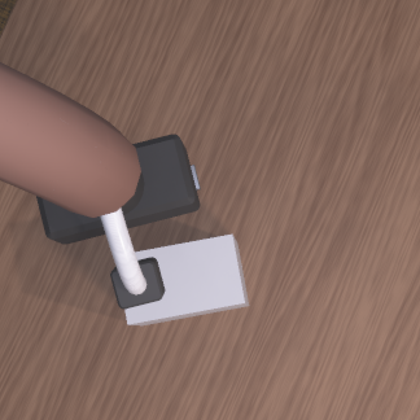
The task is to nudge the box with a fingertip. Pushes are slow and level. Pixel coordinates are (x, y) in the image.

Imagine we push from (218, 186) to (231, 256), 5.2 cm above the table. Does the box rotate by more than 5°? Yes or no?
Yes
